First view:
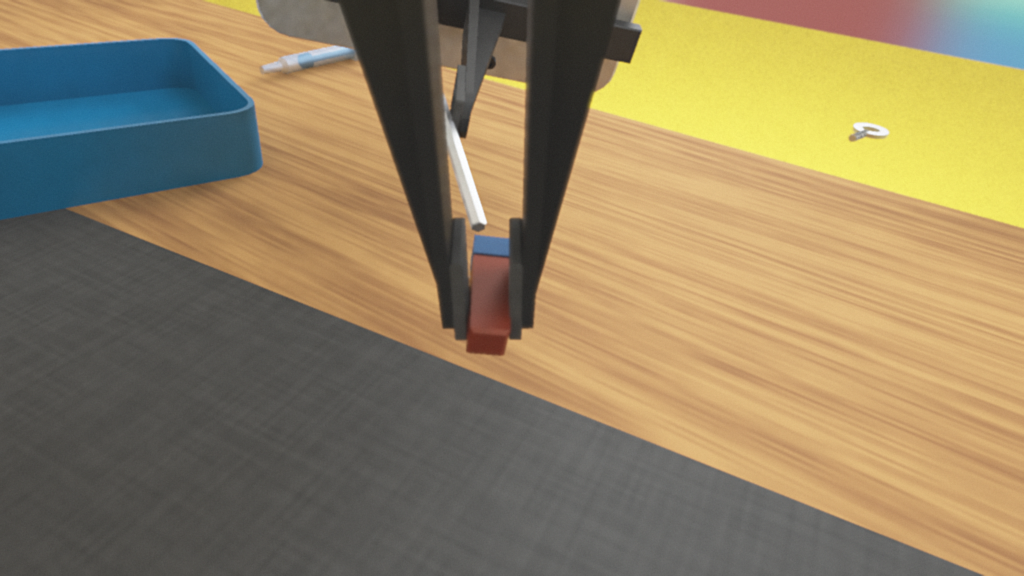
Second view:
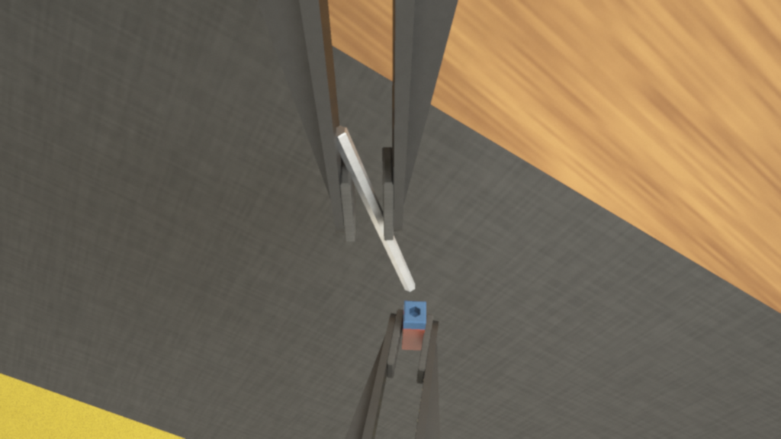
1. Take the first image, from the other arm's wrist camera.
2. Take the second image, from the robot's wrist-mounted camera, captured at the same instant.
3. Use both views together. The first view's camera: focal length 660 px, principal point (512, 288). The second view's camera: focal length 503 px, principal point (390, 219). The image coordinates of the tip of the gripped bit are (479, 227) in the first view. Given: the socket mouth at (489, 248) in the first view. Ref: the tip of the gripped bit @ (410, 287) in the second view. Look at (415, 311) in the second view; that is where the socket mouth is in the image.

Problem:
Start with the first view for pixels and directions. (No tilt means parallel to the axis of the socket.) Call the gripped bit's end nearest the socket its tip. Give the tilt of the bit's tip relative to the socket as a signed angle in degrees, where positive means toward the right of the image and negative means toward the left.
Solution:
+14°
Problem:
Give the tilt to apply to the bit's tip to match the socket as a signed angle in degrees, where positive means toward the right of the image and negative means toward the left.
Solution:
-14°
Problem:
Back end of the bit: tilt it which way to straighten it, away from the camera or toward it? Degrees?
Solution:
Away from the camera, 2°
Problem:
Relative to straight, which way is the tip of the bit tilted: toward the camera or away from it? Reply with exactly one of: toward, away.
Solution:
away
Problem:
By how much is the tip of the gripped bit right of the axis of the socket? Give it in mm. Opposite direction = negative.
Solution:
-2.4
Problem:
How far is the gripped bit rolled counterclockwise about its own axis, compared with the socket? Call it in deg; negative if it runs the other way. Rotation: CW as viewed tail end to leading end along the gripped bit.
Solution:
2
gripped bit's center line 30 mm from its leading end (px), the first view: (451, 140)
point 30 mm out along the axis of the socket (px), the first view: (492, 156)
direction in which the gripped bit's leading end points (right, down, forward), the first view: [0.25, 0.76, -0.60]
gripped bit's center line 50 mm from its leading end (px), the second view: (364, 186)
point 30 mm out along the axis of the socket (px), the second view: (420, 263)
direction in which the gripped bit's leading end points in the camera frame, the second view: [0.24, 0.57, 0.78]
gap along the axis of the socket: 9.6 mm
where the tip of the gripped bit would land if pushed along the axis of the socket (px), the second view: (408, 301)
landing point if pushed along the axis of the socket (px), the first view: (477, 259)
